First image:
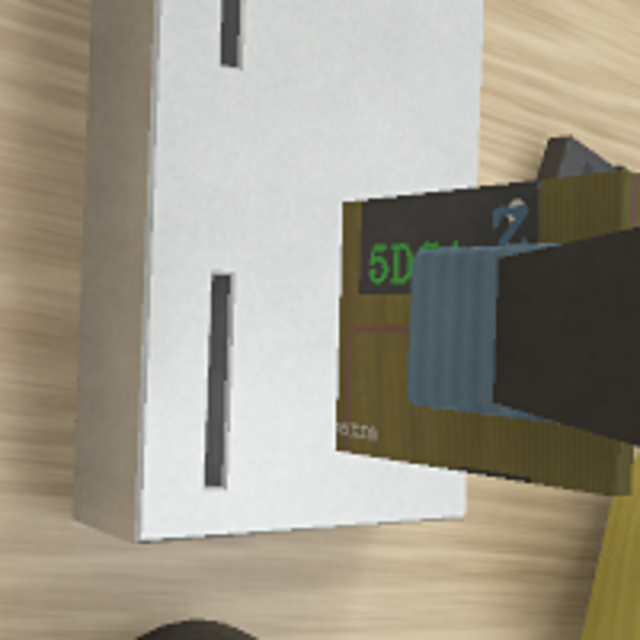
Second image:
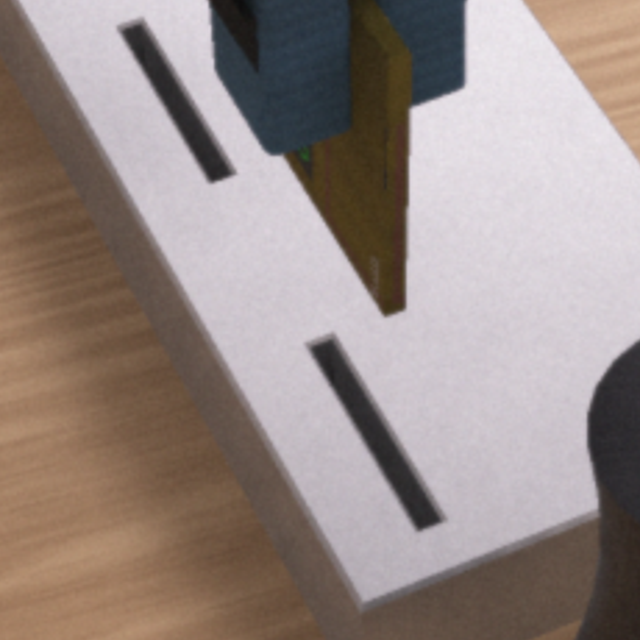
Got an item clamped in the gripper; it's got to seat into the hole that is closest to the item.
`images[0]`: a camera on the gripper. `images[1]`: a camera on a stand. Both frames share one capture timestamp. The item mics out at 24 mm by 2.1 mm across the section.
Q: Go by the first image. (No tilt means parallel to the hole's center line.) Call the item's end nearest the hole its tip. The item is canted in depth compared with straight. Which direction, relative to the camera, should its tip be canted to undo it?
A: Away from the camera

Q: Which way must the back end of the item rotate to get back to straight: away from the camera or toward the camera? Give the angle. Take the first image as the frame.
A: Toward the camera, 2.0°

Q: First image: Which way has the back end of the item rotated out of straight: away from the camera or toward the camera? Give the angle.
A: Away from the camera, 2.0°

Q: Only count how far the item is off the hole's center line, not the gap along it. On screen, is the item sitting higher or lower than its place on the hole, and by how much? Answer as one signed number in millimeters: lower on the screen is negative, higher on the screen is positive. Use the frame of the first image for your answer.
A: +7 mm
